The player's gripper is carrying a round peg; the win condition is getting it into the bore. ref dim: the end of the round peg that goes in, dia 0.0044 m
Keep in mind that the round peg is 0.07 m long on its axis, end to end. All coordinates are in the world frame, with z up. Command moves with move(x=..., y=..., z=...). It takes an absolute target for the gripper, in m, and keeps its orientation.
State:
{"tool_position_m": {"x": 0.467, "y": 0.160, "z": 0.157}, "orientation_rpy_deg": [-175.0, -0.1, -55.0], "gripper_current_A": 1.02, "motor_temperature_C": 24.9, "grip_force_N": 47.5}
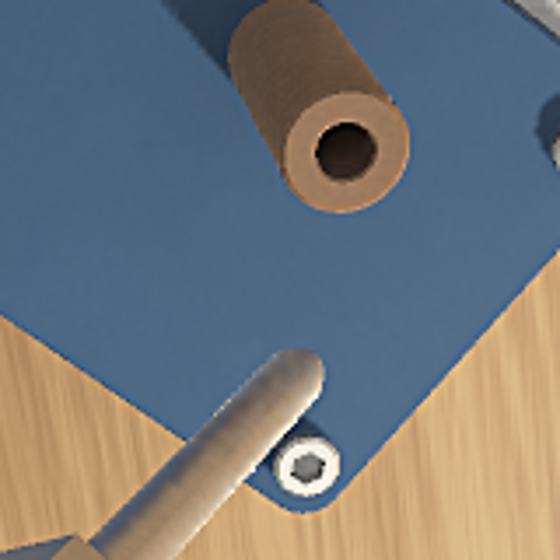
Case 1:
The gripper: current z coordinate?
0.157 m
